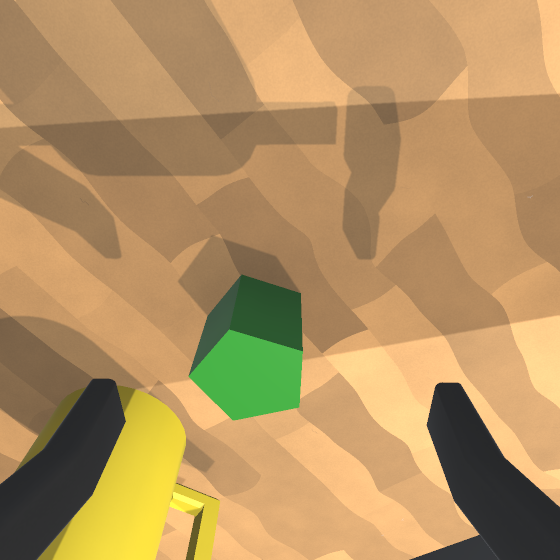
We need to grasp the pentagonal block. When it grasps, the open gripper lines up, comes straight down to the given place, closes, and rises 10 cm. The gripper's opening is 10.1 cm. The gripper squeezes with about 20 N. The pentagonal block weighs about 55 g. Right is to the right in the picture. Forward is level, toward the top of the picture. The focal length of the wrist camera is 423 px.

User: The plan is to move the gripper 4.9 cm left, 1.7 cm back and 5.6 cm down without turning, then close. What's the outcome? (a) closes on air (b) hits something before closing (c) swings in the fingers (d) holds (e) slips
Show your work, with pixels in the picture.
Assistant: Open fingertips: (66, 338) and (282, 340)
Their height above the table: 1.2 cm
Way in: a finger hits the pentagonal block at (296, 407).
Answer: b
